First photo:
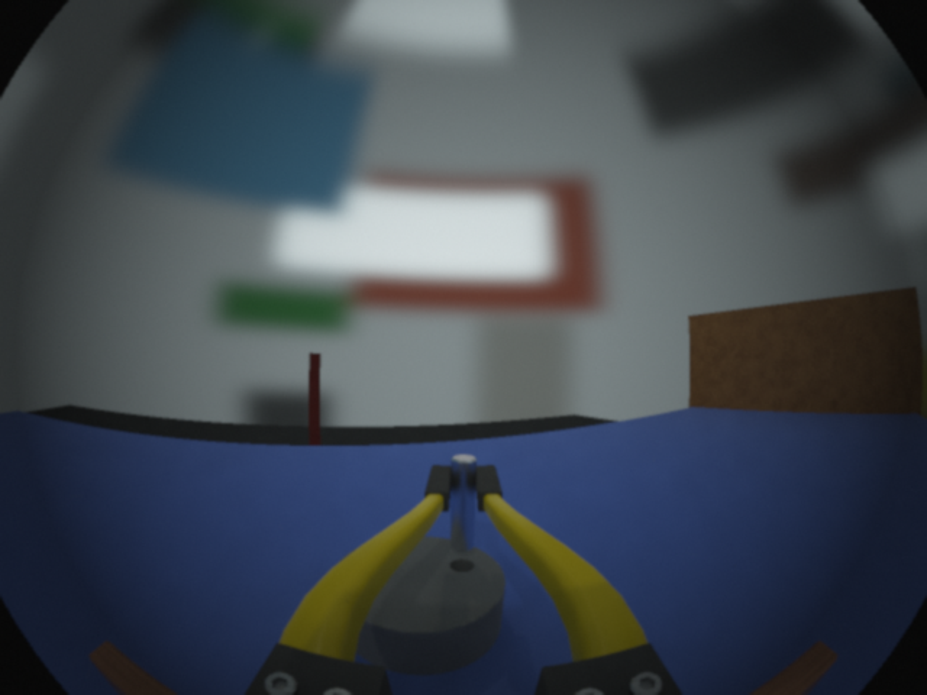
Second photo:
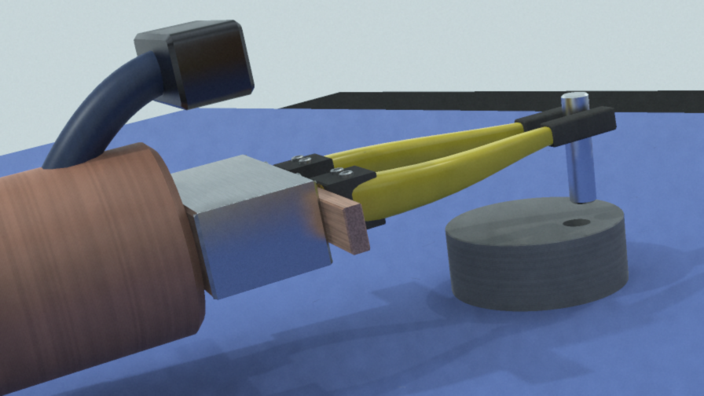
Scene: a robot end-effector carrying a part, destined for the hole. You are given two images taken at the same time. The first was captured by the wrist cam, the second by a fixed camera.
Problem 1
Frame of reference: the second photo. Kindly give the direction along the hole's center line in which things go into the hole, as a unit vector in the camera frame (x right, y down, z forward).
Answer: [0.13, 0.97, 0.22]

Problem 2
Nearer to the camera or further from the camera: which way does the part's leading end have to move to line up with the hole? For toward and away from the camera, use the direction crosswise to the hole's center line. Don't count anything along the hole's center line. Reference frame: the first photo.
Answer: nearer

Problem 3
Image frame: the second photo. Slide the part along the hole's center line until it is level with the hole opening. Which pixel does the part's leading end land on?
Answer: [584, 220]

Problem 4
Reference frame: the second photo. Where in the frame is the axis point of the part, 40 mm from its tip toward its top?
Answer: [574, 95]

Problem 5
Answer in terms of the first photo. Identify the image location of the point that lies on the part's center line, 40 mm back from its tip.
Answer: [464, 458]

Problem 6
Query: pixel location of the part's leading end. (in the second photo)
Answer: [583, 201]

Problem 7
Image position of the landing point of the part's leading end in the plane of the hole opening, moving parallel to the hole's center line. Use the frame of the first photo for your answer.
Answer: [461, 560]

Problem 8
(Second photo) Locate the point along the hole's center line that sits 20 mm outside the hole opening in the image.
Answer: [572, 170]

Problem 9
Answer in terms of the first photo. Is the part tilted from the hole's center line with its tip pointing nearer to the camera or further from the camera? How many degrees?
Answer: 0°

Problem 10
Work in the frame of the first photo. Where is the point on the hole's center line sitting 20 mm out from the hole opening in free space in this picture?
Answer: [463, 525]

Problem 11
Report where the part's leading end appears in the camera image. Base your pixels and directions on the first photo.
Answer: [461, 546]

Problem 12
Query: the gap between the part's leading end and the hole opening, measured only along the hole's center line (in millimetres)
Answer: 7.4 mm

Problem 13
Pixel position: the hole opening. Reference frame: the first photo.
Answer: [461, 565]

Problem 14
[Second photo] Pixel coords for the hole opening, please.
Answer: [576, 222]
